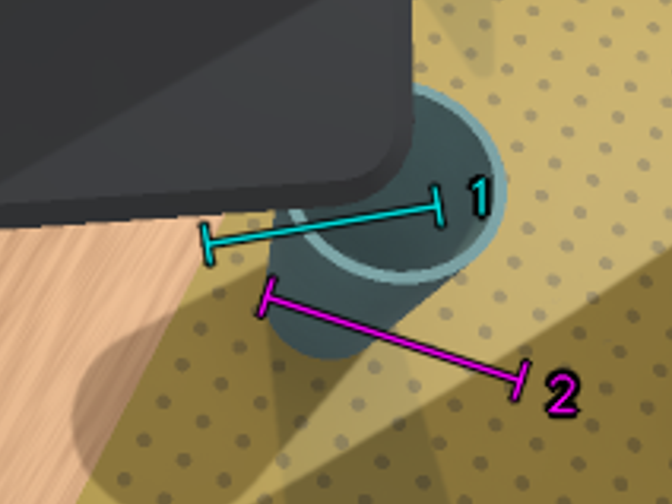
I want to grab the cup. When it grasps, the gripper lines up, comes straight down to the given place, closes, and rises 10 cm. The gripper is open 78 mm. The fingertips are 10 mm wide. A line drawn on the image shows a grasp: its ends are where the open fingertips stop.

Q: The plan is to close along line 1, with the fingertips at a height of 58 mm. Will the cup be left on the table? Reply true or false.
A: true
